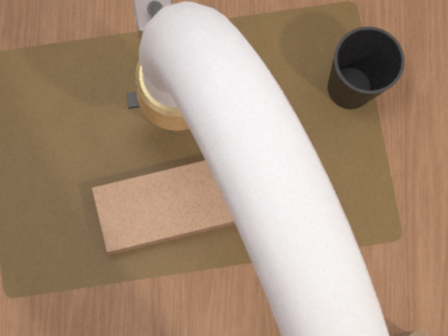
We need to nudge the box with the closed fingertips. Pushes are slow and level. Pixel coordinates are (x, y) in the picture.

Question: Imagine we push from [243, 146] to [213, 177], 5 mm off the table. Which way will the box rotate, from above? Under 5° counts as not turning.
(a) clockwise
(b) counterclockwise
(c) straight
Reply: c
